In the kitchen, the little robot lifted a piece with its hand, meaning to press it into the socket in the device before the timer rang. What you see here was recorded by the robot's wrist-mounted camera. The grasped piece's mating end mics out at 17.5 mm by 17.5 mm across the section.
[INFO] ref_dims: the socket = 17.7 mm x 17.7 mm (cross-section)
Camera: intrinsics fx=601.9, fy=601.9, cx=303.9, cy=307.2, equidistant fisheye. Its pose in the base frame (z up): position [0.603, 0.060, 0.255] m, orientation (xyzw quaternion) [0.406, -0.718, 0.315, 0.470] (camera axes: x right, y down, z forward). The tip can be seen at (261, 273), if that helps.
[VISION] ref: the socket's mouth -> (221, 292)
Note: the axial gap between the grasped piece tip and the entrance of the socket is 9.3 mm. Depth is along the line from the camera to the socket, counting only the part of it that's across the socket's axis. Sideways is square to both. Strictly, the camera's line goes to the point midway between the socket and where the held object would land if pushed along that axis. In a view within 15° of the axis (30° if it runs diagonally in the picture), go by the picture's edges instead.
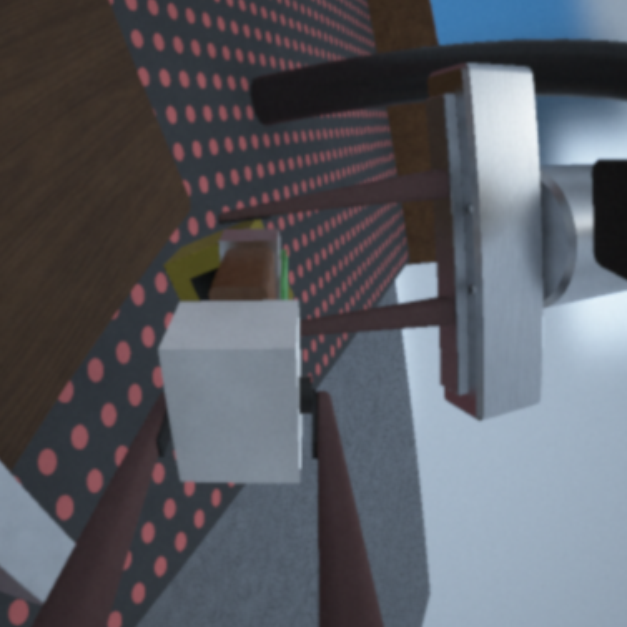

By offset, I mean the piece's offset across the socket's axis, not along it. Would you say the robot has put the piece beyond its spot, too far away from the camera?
No
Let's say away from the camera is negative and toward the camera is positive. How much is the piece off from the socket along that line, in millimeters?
+16.7 mm
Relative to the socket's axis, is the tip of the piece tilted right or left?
left
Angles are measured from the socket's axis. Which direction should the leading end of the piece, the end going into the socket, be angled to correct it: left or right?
right
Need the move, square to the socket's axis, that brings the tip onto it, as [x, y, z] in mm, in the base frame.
[-6.3, 5.2, -17.4]
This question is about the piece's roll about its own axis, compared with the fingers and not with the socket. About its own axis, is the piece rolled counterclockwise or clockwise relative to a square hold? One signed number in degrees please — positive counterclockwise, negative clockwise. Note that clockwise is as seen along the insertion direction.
0
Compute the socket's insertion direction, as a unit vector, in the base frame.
[-0.10, -0.96, -0.25]
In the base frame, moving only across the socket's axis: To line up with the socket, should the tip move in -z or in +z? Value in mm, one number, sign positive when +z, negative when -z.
-17.4
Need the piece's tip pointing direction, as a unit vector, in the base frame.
[0.00, -0.96, -0.28]
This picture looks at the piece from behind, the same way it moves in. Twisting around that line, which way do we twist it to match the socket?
Counterclockwise.
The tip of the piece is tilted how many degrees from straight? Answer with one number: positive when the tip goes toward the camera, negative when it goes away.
+3°
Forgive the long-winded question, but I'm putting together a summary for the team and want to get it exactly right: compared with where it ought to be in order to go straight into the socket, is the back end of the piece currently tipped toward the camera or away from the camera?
Away
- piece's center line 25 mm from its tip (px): (255, 304)
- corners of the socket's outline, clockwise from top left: (189, 278), (233, 261), (253, 305), (209, 321)
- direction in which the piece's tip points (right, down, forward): [0.01, -0.43, 0.90]
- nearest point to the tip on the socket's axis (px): (215, 300)
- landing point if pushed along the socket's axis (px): (265, 265)
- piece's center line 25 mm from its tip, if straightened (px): (251, 298)
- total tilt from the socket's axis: 6°
